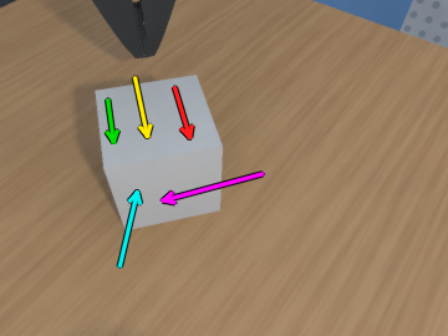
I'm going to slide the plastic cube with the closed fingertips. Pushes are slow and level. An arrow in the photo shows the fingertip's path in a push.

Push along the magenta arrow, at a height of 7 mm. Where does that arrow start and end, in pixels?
From (262, 174) to (163, 200)

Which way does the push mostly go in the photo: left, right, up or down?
left

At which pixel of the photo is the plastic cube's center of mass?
(160, 153)

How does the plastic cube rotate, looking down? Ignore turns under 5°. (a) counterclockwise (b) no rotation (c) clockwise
c
